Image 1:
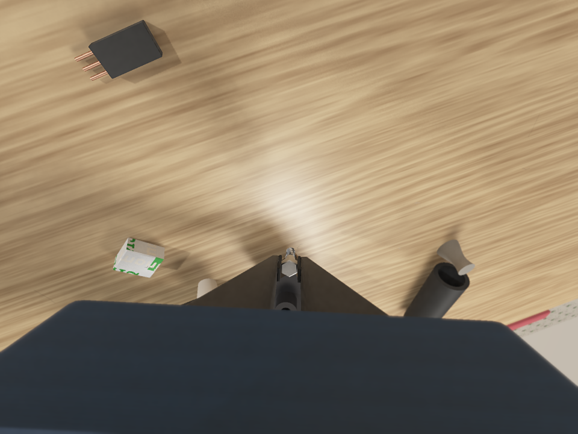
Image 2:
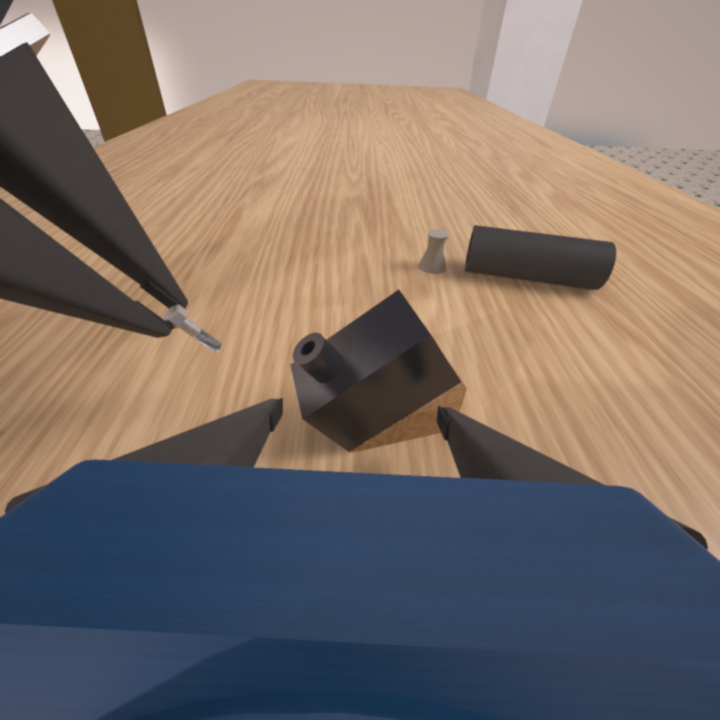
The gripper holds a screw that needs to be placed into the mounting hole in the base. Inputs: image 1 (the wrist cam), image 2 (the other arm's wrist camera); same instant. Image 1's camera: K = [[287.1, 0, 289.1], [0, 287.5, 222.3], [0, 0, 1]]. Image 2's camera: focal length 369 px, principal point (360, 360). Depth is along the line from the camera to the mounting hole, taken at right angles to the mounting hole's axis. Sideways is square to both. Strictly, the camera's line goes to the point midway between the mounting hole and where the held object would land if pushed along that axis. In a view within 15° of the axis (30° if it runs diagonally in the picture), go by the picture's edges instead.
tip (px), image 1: (290, 251)
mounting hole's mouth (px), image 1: (285, 312)
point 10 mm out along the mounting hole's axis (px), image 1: (285, 321)
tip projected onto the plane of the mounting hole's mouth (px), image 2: (231, 357)
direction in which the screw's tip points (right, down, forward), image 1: [0.04, -0.26, 0.96]
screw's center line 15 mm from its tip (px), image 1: (289, 261)
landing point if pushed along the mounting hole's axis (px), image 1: (291, 246)
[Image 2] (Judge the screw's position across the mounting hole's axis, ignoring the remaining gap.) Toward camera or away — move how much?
37.6 mm toward the camera.
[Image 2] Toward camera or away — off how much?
37.6 mm away from the camera.
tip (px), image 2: (218, 348)
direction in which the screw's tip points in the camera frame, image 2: [0.50, 0.53, 0.68]
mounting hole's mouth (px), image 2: (307, 348)
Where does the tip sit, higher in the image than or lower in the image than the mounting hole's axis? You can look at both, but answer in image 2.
lower
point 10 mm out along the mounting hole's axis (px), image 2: (290, 331)
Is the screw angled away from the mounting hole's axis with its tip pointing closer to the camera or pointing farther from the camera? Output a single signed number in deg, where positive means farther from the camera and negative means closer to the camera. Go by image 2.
0
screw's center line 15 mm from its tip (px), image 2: (188, 326)
